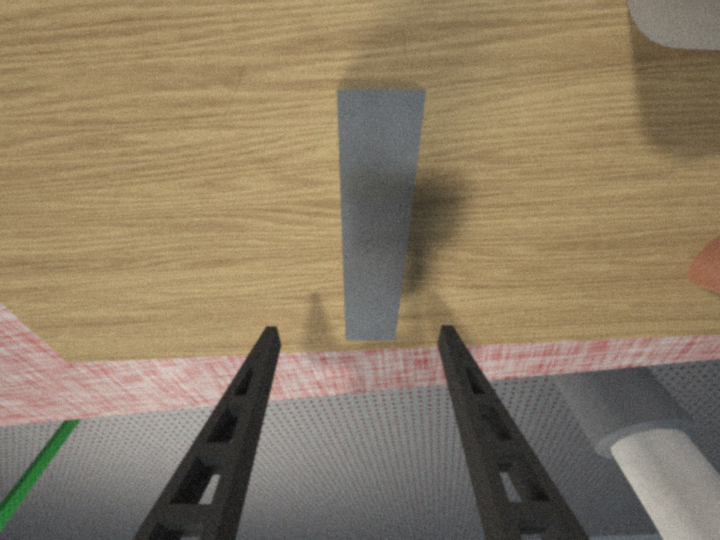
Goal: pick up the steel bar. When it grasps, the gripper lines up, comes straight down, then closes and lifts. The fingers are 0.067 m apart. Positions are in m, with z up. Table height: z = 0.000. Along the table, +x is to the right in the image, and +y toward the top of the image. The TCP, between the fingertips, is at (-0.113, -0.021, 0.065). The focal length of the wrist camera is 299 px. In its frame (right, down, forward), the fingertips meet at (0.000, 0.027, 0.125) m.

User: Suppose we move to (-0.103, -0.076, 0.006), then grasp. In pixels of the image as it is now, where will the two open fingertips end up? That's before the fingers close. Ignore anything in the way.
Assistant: (324, 319) and (421, 318)

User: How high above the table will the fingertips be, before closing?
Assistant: 0.006 m

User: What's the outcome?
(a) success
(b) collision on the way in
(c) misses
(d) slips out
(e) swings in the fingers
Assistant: e
